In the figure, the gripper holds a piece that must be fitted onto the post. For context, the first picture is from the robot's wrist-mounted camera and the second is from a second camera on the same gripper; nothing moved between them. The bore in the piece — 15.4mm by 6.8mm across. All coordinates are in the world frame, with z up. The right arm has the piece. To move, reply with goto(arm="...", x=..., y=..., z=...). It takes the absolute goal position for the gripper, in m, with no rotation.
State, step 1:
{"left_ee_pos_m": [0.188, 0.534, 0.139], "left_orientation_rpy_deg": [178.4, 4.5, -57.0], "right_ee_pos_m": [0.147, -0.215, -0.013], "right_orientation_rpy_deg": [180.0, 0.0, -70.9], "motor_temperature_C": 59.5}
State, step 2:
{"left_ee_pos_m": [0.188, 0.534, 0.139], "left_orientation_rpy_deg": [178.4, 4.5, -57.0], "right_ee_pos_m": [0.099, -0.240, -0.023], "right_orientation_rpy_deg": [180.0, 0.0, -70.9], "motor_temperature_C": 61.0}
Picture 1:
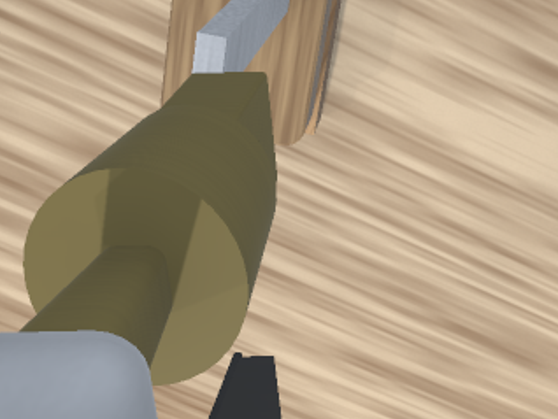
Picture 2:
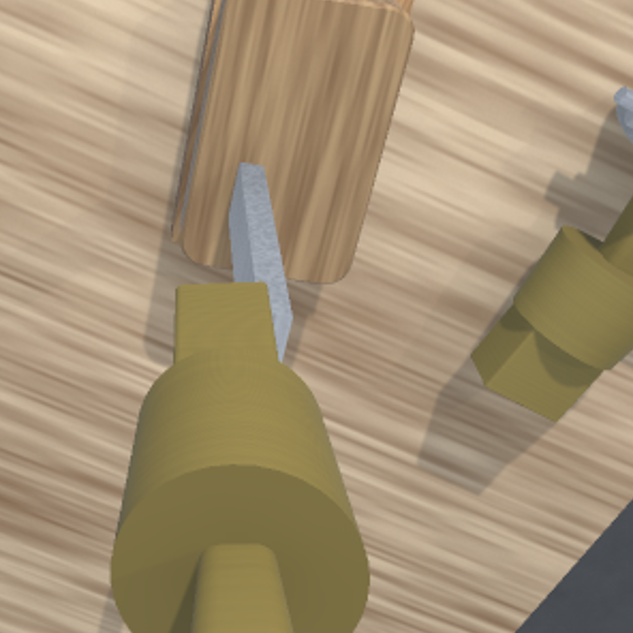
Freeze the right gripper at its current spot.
goto(arm="right", x=0.099, y=-0.240, z=-0.023)
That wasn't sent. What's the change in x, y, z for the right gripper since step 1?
[-0.048, -0.025, -0.010]
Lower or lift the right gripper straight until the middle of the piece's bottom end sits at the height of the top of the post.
goto(arm="right", x=0.099, y=-0.240, z=-0.032)
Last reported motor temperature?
61.0 C
